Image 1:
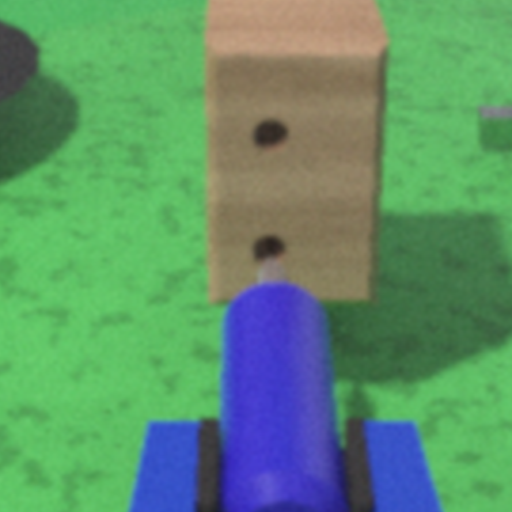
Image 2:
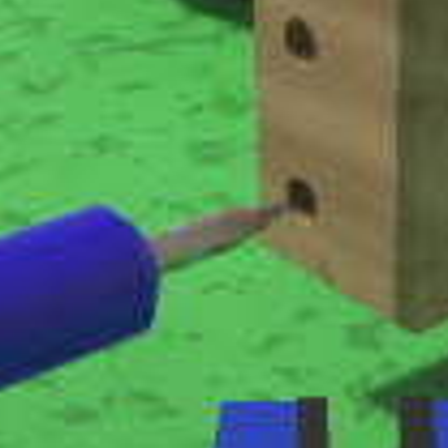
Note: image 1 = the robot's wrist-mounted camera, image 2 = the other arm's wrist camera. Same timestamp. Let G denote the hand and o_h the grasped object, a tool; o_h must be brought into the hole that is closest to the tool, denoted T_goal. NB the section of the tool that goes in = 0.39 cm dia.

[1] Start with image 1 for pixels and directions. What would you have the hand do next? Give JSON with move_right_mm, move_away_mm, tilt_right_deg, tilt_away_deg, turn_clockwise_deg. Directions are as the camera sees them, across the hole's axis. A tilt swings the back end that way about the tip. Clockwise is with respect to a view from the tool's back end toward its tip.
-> {"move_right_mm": -0.2, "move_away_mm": 0.1, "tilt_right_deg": 0, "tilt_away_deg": 0, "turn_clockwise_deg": 0}
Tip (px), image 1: (271, 257)
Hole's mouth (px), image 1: (269, 250)
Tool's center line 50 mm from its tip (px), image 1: (281, 475)
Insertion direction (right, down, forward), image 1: [0.00, -0.50, 0.87]
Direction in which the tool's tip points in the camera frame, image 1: [0.00, -0.50, 0.87]
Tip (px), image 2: (285, 208)
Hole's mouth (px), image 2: (301, 201)
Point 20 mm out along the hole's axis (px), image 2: (129, 265)
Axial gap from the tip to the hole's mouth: 2.1 mm
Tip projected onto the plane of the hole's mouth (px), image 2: (302, 201)
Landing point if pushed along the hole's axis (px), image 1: (270, 250)
